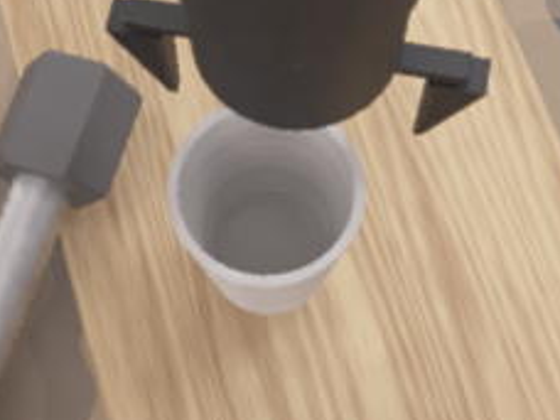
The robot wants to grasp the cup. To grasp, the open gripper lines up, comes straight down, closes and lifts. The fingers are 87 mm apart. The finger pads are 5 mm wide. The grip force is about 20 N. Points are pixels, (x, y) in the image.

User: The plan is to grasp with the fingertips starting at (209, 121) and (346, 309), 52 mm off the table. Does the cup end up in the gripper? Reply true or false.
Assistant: true
